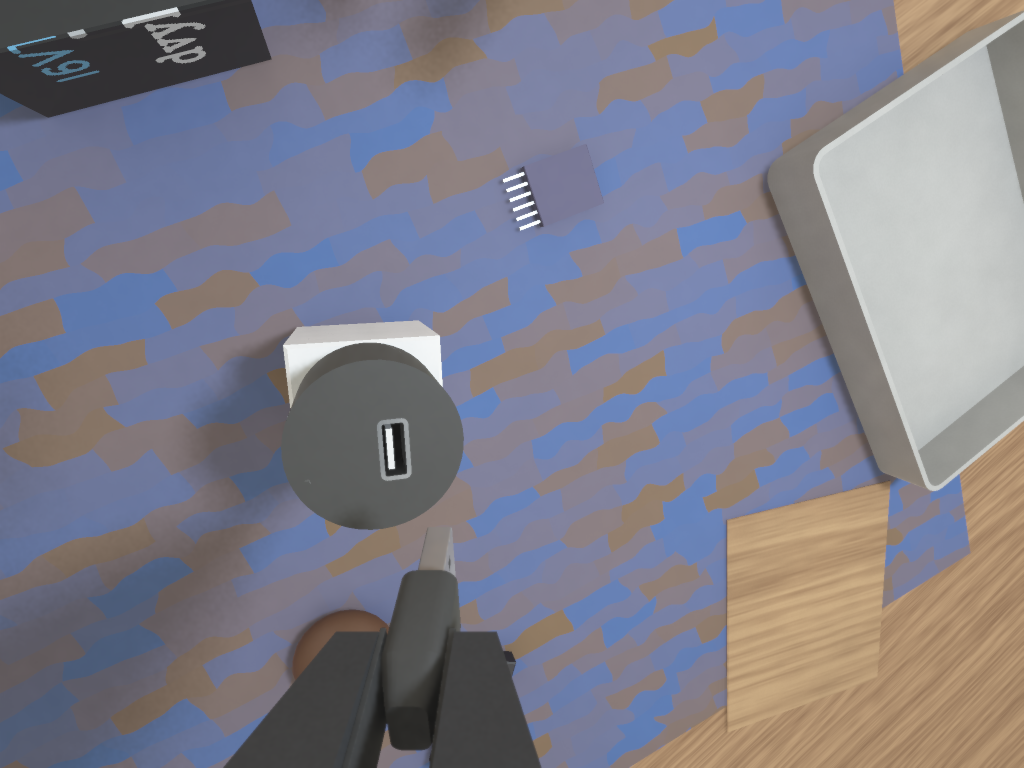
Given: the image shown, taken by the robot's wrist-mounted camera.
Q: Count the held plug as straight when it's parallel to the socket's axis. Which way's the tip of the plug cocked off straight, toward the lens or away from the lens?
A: Toward
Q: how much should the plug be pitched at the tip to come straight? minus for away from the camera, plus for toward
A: -11°
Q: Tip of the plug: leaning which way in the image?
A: Right
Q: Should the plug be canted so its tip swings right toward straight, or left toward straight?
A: Left
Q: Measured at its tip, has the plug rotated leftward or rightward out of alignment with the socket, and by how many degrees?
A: Rightward, 20°
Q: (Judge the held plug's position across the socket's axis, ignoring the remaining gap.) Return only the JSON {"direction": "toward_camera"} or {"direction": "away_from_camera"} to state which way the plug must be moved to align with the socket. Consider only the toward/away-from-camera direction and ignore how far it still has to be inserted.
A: {"direction": "toward_camera"}
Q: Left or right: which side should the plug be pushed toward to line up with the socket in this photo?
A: left
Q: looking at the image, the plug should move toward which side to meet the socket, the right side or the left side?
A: the left side
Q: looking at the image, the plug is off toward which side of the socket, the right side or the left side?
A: the right side
